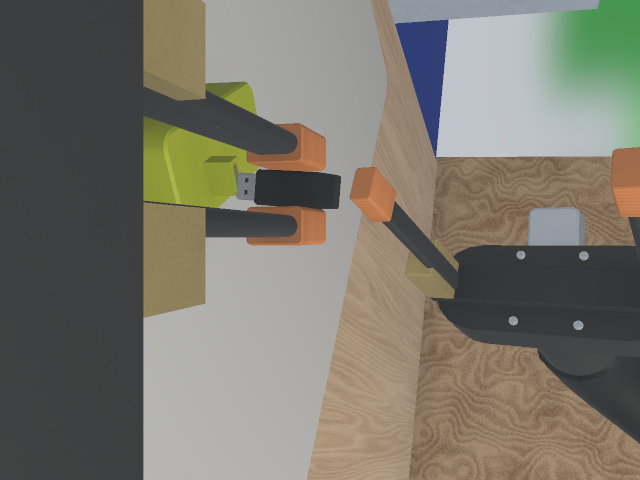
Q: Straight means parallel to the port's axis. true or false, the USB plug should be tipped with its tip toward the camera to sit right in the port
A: true
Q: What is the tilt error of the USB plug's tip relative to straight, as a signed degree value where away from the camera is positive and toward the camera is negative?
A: +3°
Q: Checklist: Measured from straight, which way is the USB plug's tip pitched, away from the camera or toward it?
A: The tip is pitched 3° away from the camera.
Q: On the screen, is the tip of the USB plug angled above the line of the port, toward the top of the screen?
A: Yes
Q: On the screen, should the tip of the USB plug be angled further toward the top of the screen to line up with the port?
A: No
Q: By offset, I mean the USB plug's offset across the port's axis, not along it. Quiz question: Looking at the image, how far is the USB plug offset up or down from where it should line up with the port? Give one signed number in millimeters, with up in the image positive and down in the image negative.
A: -3 mm
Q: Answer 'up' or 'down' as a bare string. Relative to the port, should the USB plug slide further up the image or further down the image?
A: up
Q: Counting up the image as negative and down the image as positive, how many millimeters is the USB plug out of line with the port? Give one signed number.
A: +3 mm
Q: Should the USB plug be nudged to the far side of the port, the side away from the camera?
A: Yes
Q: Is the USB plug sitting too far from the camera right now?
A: No
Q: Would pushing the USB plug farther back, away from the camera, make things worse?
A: No
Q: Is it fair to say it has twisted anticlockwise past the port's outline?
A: No
